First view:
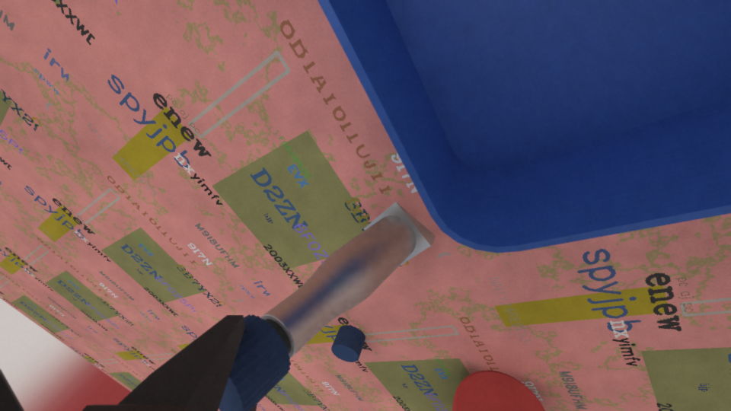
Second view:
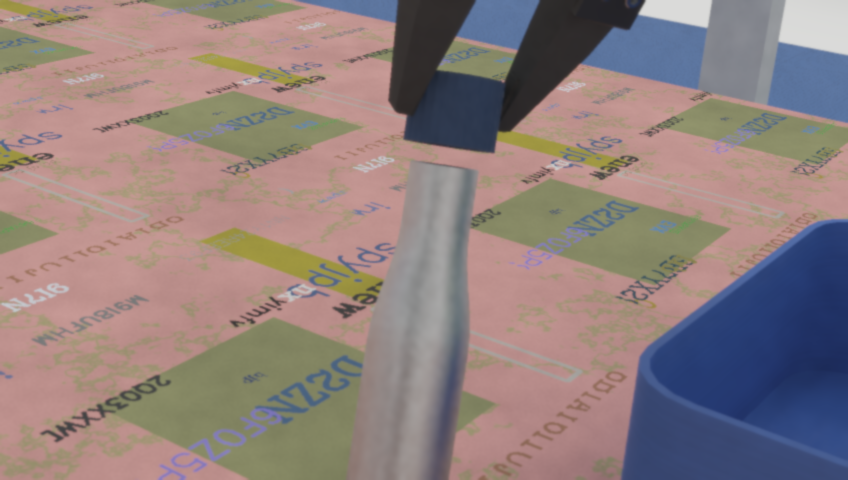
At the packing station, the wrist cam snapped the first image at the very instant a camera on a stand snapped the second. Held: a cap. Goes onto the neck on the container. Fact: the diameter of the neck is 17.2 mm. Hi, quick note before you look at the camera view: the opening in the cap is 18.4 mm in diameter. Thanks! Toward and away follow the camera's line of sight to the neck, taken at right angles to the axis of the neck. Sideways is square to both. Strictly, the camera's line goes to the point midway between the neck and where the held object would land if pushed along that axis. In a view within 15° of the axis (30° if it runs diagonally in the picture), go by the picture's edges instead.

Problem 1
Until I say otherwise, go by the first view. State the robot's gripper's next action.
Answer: It's lined up and straight, so push it straight on.
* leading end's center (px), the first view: (265, 345)
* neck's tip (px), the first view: (276, 337)
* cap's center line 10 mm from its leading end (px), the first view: (239, 367)
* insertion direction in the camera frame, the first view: [0.53, -0.31, 0.79]
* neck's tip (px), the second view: (444, 165)
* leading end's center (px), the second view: (448, 146)
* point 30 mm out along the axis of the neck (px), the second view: (462, 44)
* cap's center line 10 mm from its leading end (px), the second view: (454, 106)
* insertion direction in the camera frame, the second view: [-0.15, 0.99, 0.05]
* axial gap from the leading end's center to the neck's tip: 4.7 mm
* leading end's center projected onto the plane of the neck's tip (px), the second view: (445, 165)
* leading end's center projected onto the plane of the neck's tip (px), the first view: (275, 336)
